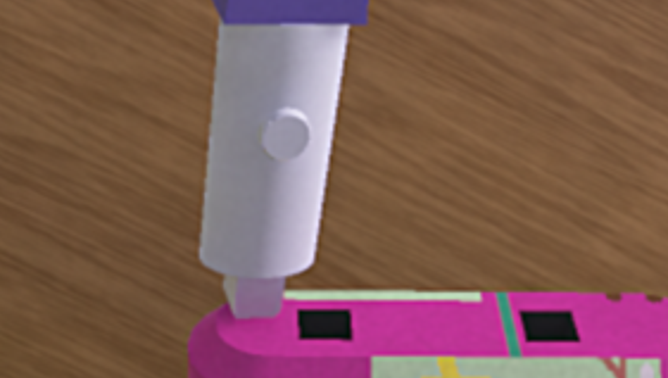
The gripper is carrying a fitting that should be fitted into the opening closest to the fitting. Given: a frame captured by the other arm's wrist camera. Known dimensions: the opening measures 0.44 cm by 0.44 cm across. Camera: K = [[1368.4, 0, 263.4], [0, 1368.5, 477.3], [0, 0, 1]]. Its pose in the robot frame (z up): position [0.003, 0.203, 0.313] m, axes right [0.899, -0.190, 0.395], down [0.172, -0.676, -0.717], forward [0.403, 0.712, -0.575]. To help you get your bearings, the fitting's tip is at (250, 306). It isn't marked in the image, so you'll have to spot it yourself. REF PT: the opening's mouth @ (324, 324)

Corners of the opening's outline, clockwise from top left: (297, 308), (350, 308), (353, 340), (298, 340)
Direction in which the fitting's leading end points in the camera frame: [-0.10, 0.75, 0.65]
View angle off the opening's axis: 54.7°
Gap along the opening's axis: 0.3 mm
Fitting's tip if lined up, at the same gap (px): (325, 321)
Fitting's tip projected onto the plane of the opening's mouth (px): (250, 309)
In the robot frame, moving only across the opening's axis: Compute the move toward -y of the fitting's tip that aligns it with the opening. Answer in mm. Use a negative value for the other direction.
3.1
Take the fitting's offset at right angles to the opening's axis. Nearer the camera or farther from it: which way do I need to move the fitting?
Nearer the camera.
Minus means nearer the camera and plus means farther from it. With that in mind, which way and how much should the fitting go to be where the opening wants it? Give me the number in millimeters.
-1.8 mm
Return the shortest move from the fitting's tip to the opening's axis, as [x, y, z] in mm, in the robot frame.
[5.0, -3.1, 2.2]
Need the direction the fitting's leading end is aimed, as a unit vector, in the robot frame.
[0.30, -0.02, -0.95]
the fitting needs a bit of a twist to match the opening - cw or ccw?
cw
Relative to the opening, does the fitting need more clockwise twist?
Yes.
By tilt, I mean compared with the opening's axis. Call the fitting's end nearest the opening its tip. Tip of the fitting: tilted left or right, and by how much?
Left by 5.4°
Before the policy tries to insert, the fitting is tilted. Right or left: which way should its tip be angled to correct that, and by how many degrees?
Right, 5.4 degrees
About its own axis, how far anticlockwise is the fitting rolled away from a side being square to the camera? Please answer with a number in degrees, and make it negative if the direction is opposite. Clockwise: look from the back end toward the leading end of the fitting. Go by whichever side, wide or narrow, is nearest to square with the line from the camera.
16.7
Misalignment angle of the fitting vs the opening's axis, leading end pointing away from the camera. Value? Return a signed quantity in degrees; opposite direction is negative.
-0.8
